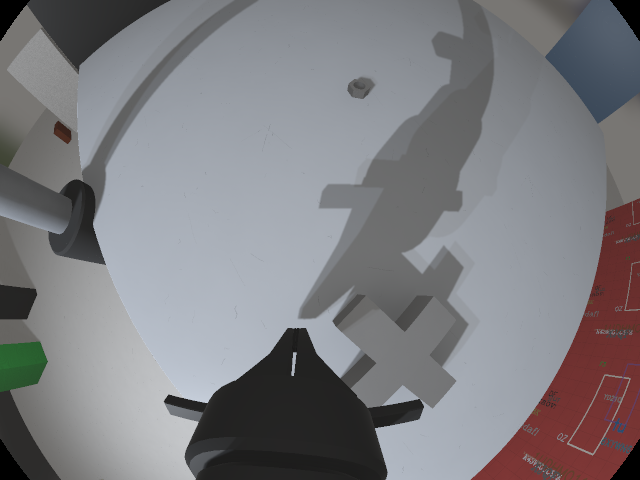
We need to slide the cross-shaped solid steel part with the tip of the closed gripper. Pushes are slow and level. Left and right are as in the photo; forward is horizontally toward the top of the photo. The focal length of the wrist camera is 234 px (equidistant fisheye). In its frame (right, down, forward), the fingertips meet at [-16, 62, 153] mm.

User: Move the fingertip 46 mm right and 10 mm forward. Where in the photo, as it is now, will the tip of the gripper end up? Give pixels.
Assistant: [362, 314]

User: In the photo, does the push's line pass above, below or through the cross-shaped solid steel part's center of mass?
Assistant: Above it

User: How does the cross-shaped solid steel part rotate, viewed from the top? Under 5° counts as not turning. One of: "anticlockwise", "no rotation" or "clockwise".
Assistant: clockwise
